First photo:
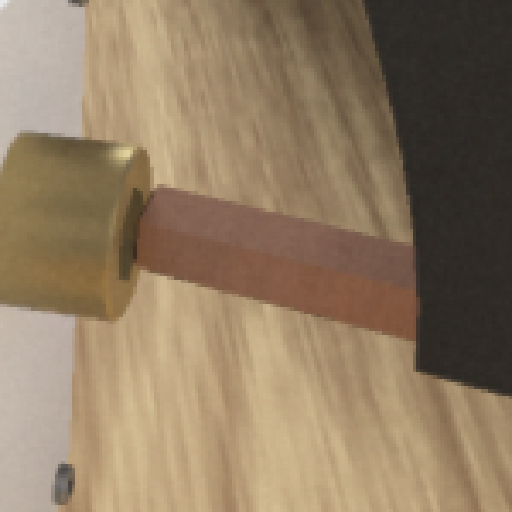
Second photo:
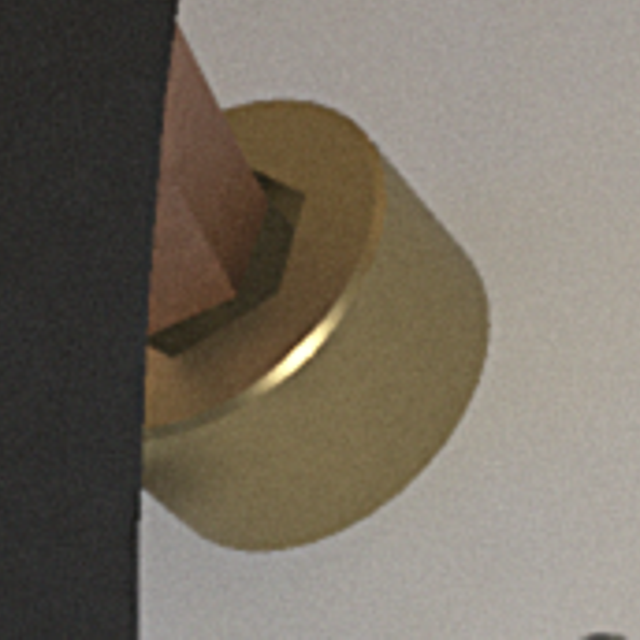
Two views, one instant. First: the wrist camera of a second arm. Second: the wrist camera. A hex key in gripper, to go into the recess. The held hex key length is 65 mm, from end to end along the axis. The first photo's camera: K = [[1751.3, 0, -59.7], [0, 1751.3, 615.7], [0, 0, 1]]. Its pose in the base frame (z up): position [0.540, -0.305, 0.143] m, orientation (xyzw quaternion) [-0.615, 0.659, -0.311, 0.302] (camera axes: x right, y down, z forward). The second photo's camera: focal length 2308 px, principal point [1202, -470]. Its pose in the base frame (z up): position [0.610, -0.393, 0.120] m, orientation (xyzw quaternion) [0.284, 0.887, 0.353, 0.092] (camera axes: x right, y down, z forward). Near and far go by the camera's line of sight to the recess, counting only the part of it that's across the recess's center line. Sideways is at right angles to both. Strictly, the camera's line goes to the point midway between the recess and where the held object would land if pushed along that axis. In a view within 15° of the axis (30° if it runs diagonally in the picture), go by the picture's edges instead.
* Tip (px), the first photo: [149, 228]
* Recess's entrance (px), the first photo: [131, 235]
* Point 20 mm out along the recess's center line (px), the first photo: [320, 262]
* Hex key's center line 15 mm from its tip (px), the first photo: [282, 261]
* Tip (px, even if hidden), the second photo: [168, 254]
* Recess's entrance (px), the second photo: [204, 256]
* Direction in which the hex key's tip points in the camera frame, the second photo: [0.00, 0.74, 0.68]
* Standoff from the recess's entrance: 0.0018 m
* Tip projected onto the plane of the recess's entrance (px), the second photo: [187, 272]
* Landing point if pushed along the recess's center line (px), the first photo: [133, 225]
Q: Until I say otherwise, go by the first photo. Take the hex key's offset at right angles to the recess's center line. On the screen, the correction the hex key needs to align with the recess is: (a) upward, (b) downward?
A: (b) downward
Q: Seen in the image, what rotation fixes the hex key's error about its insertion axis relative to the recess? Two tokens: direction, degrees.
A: anticlockwise 2
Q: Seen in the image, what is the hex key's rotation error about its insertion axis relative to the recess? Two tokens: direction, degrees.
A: clockwise 2
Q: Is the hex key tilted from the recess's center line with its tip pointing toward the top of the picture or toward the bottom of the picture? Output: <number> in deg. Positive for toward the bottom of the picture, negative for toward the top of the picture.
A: -6
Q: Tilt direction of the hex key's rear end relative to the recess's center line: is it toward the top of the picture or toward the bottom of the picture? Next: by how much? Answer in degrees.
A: 6° down
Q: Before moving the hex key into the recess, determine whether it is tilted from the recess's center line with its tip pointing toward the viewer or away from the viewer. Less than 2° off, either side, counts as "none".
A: Away
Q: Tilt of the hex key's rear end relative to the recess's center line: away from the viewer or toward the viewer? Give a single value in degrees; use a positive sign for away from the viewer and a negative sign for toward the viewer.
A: -11
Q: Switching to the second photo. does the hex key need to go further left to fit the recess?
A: no
